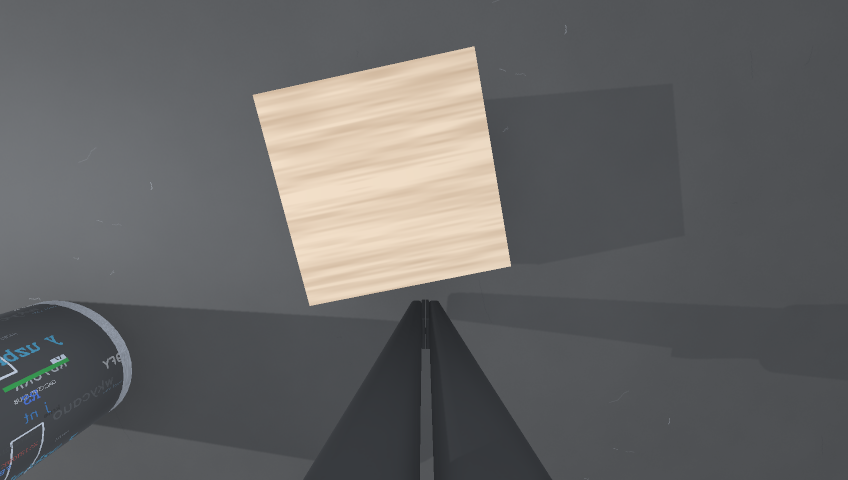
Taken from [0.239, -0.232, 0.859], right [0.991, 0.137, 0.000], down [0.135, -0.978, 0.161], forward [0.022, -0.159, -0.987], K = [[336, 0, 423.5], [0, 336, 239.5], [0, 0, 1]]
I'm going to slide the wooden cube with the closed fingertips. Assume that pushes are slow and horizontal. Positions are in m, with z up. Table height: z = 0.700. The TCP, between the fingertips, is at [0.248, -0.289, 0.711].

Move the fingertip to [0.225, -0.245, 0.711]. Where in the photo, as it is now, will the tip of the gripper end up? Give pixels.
[388, 210]

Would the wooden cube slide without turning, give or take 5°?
No.
